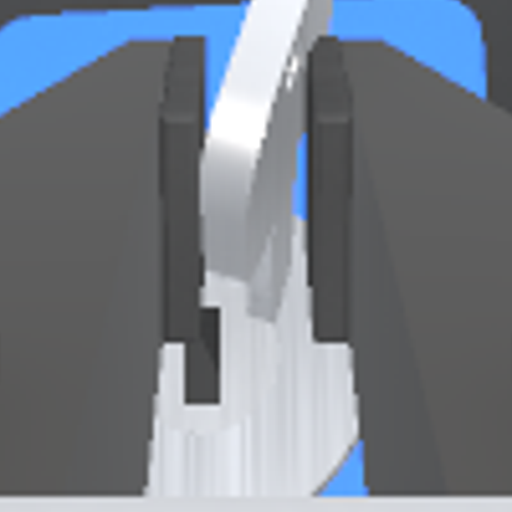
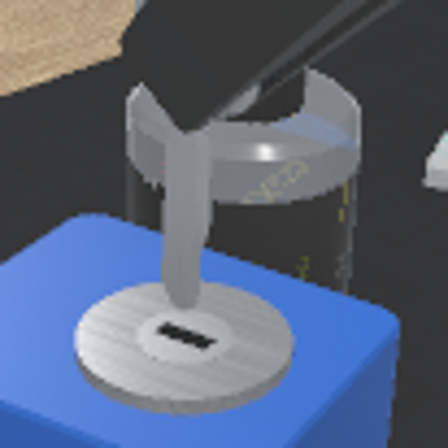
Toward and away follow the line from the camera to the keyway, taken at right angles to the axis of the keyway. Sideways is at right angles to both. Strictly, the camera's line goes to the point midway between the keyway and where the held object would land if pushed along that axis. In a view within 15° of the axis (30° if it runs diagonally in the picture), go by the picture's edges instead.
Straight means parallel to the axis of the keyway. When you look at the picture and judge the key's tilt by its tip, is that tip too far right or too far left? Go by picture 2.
The tip is too far left.
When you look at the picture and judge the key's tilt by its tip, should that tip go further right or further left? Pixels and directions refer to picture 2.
The tip should go further right.
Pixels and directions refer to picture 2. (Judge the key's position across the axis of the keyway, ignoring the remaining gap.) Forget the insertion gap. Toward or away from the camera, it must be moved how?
Toward the camera
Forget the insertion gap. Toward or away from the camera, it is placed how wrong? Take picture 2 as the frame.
Too far away from the camera
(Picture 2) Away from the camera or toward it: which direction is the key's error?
Away from the camera.
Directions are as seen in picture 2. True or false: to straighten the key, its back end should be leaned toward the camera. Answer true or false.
true
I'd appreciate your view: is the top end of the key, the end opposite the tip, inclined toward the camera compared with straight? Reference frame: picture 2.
No
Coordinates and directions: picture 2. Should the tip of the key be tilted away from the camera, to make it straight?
Yes
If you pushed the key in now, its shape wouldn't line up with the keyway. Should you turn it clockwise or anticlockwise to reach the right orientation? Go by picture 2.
Turn it anticlockwise.
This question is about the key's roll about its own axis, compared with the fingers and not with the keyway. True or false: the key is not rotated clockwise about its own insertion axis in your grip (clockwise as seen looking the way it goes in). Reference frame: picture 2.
False
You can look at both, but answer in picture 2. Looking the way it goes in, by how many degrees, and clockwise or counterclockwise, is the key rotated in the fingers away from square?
It's rotated 17° clockwise away from square.
